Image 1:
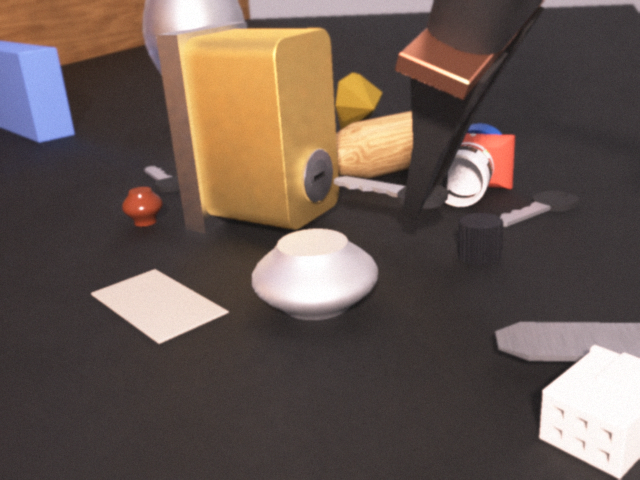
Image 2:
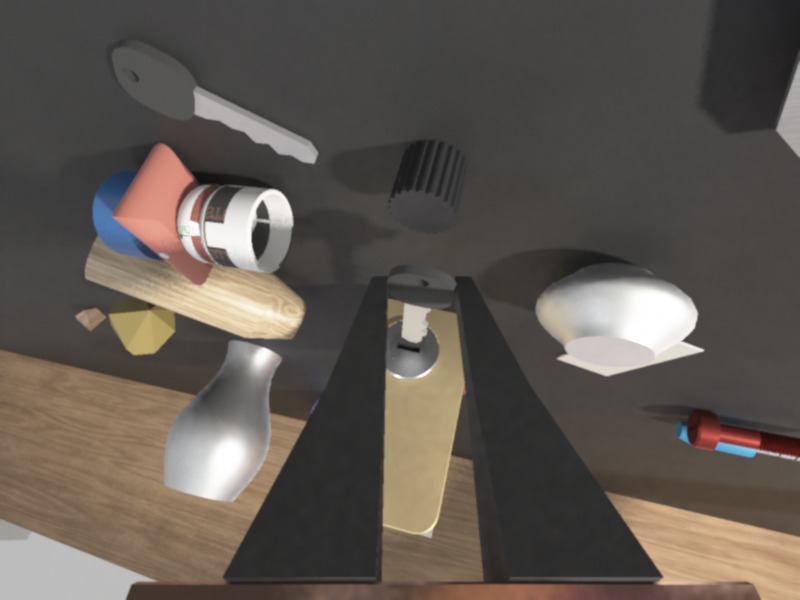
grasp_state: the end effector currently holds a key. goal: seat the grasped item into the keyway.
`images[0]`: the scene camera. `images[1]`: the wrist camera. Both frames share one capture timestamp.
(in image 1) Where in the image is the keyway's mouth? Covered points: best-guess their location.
(319, 175)
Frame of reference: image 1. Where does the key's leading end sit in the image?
(335, 180)
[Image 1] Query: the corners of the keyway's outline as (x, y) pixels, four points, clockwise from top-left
(313, 176), (324, 170), (324, 175), (314, 181)
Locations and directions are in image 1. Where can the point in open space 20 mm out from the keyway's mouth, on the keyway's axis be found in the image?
(358, 180)
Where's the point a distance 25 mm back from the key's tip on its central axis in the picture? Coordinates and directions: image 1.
(385, 189)
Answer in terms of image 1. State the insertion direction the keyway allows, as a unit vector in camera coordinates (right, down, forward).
[-0.85, -0.15, 0.51]
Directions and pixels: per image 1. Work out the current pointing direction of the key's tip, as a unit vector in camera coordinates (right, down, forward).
[-0.83, -0.19, 0.52]
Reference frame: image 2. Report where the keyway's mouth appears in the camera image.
(408, 348)
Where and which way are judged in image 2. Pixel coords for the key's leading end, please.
(413, 339)
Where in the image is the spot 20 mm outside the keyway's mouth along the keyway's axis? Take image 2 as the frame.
(409, 330)
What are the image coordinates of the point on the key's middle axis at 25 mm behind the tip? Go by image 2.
(417, 312)
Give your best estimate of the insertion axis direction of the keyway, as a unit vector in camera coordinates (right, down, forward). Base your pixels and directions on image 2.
[0.01, 0.41, 0.91]
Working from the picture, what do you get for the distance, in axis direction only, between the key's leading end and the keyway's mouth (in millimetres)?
9.4
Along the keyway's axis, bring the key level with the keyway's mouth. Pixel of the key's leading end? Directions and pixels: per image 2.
(413, 347)
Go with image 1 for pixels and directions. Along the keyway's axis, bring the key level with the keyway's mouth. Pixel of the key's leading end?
(317, 178)
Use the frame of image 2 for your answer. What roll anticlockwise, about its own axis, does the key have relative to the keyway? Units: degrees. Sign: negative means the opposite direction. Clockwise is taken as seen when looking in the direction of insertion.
2
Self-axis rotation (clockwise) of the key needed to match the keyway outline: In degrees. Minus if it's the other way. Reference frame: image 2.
2
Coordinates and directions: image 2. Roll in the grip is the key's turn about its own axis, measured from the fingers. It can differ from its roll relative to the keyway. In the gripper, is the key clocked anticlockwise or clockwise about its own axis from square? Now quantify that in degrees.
12 degrees clockwise
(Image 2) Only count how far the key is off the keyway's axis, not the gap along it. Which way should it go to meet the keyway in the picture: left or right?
Left
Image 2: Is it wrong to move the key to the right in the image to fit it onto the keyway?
Yes
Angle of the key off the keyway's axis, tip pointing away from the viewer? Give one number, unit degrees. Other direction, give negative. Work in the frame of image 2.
-1
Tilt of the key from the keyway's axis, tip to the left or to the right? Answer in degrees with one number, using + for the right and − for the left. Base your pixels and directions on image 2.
-2
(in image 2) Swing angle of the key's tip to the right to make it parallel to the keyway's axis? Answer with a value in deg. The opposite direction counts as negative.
2
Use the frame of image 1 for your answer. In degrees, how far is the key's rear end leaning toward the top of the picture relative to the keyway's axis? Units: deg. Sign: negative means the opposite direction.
-2
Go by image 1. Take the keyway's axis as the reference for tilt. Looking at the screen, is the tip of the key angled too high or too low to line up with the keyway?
Too high
